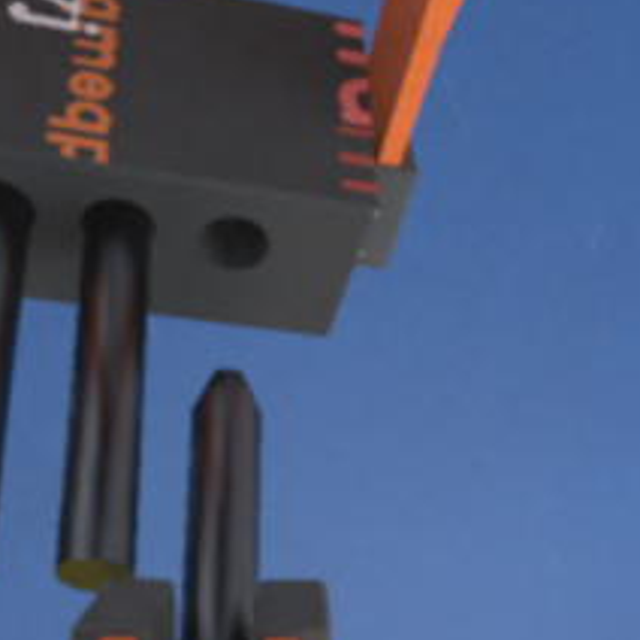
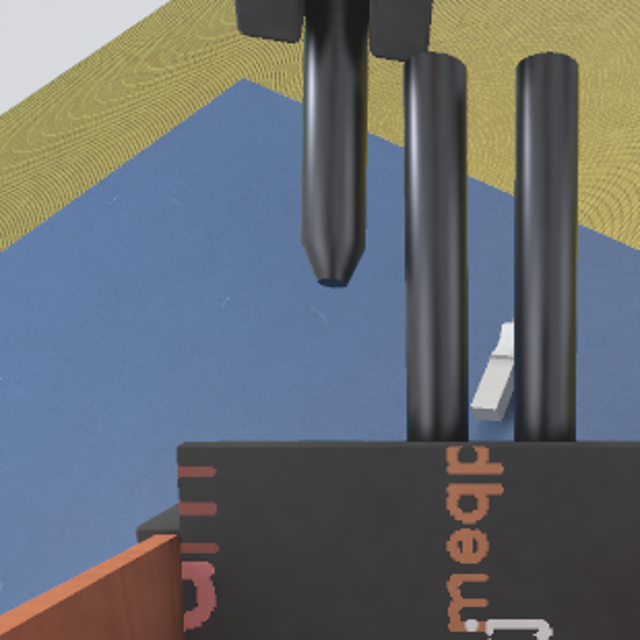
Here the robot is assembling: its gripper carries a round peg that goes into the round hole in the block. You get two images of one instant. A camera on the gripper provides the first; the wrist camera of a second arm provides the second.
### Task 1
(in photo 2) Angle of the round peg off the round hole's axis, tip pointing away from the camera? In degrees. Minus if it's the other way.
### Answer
-4

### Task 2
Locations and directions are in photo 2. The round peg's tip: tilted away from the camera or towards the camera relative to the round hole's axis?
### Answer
towards

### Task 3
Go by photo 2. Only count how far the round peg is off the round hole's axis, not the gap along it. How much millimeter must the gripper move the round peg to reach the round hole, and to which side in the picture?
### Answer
0.7 mm to the left

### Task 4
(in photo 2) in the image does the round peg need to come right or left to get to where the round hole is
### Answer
left

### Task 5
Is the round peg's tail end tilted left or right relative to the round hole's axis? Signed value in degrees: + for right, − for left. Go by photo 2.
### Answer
2

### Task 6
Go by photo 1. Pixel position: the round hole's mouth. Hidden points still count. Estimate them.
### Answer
(233, 244)

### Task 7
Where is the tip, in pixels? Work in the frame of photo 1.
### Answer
(228, 377)

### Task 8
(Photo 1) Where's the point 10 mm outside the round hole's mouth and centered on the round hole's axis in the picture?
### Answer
(233, 304)

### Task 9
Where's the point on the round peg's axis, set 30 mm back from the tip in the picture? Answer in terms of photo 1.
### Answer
(219, 612)

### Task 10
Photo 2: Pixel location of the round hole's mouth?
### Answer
(331, 441)

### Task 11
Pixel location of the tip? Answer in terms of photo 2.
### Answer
(332, 283)

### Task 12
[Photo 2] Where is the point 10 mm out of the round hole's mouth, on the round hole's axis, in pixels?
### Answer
(329, 368)

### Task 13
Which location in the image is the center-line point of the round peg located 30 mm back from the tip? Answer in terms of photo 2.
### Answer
(336, 63)

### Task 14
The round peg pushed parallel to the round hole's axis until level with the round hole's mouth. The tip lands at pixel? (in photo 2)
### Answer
(336, 441)

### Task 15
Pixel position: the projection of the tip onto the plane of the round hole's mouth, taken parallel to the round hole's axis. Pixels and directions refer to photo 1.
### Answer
(228, 242)

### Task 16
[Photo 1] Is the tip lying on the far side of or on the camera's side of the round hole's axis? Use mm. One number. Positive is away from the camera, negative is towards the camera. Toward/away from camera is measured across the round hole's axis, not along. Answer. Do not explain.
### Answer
-0.4

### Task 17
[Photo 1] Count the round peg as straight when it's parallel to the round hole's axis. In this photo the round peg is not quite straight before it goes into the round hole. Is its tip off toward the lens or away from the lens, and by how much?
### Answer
Toward the lens, 5°

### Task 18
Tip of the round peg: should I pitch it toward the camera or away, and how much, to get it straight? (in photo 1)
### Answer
Away, 5°
